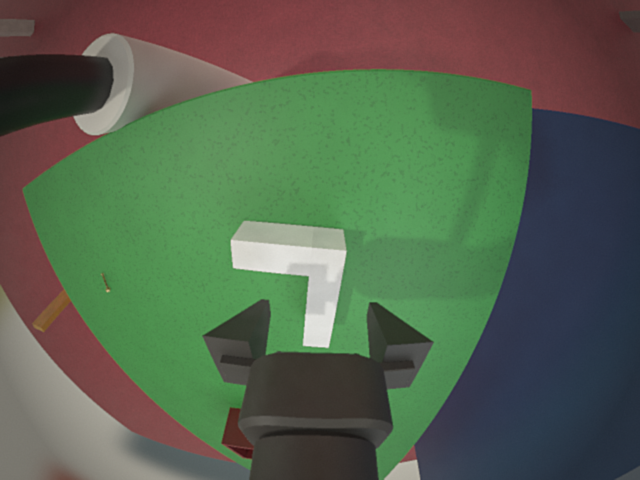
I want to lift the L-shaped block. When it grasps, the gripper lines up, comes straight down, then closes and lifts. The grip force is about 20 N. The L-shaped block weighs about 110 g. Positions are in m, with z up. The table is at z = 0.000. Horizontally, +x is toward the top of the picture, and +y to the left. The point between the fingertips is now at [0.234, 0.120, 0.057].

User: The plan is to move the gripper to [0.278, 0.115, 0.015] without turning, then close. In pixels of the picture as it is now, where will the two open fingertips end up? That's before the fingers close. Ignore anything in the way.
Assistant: [281, 222] and [372, 224]

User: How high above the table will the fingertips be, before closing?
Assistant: 0.015 m

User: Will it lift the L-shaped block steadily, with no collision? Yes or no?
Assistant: No

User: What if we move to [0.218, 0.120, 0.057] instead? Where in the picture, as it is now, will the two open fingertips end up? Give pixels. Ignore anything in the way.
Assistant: [272, 322] and [365, 325]
